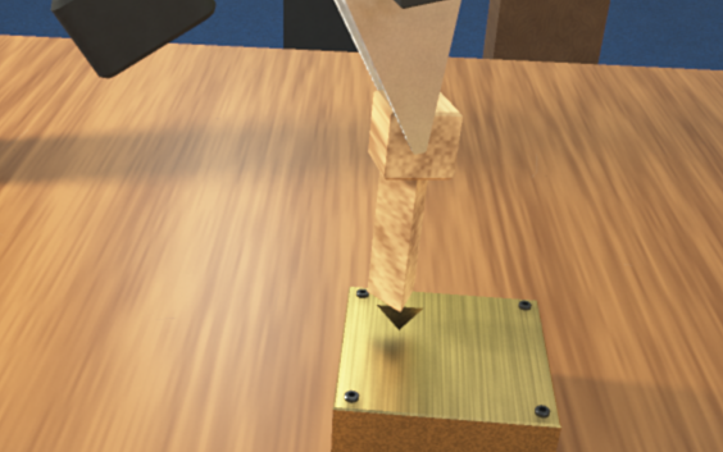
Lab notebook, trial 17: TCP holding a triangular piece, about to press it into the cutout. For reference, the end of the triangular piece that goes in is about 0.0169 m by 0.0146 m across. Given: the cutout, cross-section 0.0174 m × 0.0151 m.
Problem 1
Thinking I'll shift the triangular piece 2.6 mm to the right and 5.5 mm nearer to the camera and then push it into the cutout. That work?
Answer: No. That move goes the wrong way. Swing the triangular piece's rear end 5 degrees nearer to the camera, pivoting on its tip. Twist it 15 degrees clockwise, as seen from its rear end. Move the triangular piece 2.6 mm to the right and 5.5 mm further from the camera. Then slide it straight in.
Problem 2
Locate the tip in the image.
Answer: (393, 299)
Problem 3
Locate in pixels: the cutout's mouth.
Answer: (399, 314)
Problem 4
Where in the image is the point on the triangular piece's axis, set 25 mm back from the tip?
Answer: (401, 235)
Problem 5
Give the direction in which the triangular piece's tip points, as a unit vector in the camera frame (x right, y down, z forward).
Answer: [-0.08, 0.88, 0.47]
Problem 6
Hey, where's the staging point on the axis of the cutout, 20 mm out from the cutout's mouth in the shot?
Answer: (403, 267)
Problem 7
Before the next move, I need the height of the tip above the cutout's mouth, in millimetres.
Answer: 9.9 mm
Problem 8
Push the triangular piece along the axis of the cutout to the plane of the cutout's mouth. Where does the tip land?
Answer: (391, 322)
